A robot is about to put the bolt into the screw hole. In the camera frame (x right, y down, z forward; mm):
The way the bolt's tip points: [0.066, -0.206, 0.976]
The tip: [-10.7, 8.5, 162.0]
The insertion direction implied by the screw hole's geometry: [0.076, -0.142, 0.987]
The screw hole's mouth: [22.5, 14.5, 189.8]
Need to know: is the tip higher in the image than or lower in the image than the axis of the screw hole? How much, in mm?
9.9 mm higher

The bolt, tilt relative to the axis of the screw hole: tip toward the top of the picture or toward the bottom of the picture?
Up

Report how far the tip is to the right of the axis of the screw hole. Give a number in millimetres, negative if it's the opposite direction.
-31.1
